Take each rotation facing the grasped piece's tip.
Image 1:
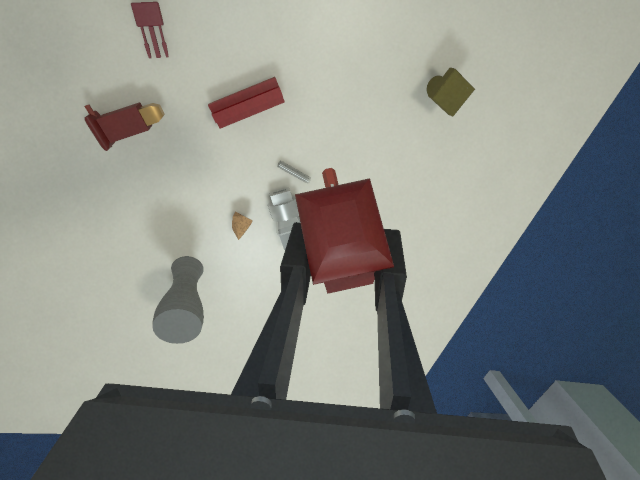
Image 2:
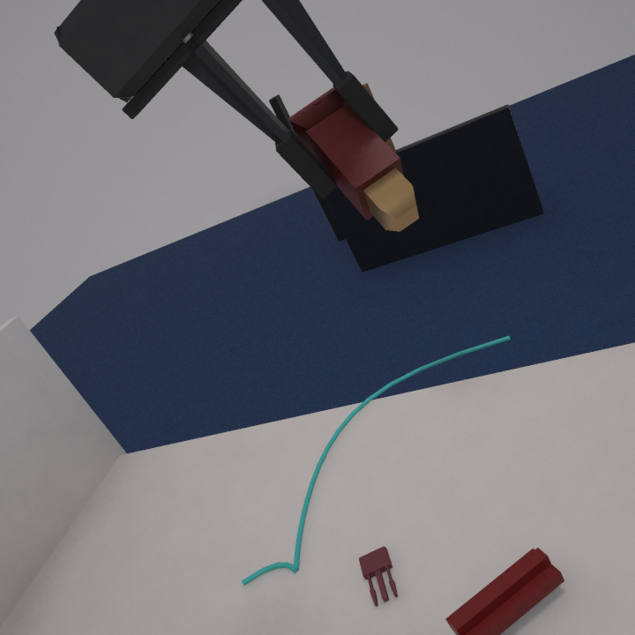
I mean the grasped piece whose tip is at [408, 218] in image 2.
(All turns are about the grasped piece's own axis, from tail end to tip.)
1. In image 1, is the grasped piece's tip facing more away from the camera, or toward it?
away

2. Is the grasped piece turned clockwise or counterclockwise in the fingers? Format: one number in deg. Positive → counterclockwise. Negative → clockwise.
-17
